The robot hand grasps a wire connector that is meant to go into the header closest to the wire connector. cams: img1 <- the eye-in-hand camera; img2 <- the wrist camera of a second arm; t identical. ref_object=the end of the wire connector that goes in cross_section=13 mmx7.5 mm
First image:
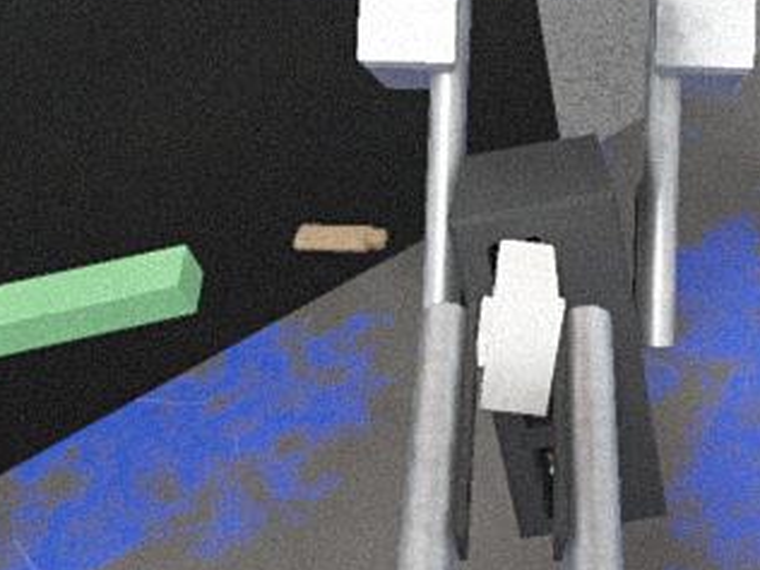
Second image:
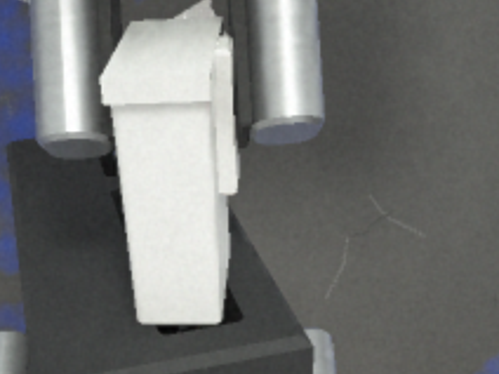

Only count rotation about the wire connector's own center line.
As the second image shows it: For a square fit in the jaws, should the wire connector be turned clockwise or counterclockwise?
Counterclockwise
